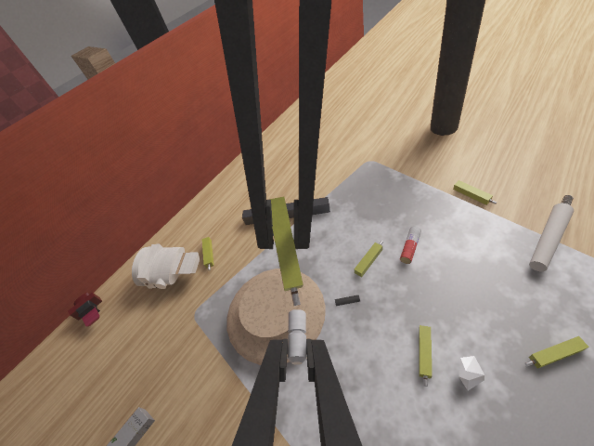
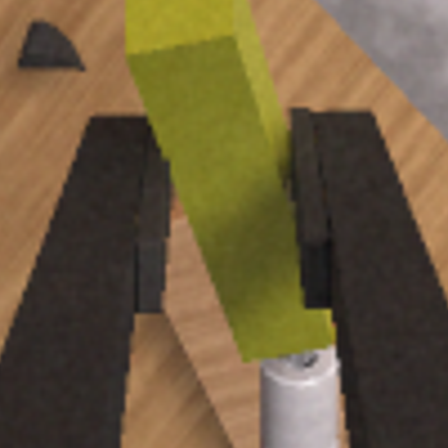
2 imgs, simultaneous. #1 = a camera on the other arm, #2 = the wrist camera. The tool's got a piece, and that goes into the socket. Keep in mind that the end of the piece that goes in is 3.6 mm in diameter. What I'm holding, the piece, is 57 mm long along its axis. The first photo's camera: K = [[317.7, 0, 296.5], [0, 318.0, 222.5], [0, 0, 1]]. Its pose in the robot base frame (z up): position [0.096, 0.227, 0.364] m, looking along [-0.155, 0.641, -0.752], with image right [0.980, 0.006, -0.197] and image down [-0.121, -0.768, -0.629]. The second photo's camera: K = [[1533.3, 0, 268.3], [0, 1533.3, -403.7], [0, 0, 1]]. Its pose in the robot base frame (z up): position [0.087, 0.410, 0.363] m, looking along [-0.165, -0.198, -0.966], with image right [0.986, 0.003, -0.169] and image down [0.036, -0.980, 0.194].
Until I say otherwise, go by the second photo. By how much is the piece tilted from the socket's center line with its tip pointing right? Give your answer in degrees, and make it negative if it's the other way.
11

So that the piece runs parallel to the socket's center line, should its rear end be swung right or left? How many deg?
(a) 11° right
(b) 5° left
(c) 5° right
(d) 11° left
a

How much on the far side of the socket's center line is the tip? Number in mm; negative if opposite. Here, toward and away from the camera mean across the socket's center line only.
-3

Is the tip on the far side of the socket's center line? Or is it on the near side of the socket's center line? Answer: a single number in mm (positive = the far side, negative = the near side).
-3

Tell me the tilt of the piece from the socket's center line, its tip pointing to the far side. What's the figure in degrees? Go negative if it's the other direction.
21
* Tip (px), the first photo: [297, 305]
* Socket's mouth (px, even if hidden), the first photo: [297, 312]
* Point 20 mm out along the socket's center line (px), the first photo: [297, 277]
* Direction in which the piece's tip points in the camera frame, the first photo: [0.21, 0.93, -0.30]
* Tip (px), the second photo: [300, 349]
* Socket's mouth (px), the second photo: [298, 354]
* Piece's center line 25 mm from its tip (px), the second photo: [253, 212]
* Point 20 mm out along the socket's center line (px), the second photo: [299, 193]
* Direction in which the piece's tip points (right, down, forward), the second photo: [0.20, 0.81, 0.55]
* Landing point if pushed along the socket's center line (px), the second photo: [300, 371]
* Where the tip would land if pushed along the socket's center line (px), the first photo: [297, 310]

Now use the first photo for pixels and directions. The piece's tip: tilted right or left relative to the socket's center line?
Right

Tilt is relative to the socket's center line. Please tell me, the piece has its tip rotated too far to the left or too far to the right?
Too far to the right.
